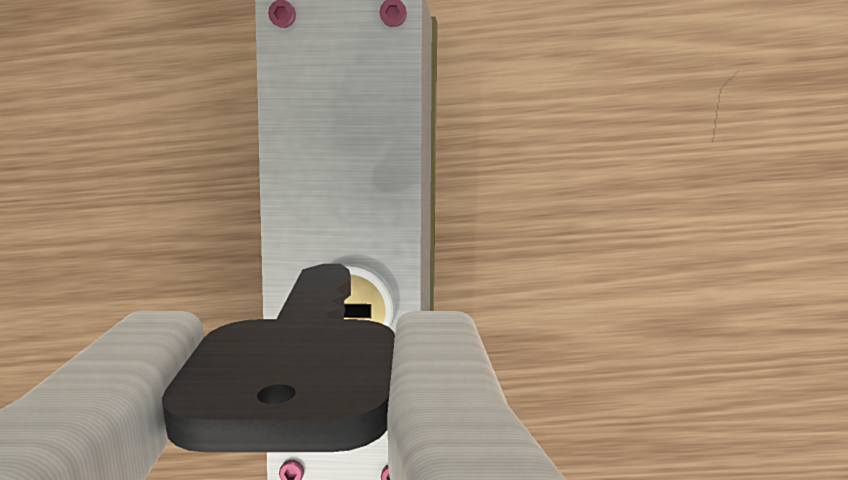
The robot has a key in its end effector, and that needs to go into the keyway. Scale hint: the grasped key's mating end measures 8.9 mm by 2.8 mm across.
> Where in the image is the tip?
[332, 270]
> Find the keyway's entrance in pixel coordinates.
[348, 310]
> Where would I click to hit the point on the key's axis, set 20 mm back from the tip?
[313, 319]
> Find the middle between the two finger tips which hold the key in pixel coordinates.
[300, 352]
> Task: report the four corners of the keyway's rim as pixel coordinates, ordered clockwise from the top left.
[326, 302], [371, 303], [371, 318], [326, 317]
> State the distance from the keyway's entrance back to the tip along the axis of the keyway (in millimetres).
19.4
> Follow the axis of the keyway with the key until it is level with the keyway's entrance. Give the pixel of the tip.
[352, 254]
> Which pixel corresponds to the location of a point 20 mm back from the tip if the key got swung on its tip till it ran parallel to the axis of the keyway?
[302, 295]
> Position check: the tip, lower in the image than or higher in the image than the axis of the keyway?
Higher
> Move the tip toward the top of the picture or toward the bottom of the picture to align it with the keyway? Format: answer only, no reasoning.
Down
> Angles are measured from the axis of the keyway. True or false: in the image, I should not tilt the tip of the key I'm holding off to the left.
True
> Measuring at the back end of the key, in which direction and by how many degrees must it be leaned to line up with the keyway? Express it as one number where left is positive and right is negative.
+4°
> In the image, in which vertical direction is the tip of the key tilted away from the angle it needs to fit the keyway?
Up
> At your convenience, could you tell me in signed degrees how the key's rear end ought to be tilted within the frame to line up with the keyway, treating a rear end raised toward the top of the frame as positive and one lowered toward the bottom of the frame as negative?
+10°
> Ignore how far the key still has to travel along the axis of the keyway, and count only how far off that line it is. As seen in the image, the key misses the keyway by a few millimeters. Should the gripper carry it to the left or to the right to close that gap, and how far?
To the left, 0.9 mm
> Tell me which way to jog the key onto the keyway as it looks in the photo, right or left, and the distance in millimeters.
Left, 0.9 millimeters
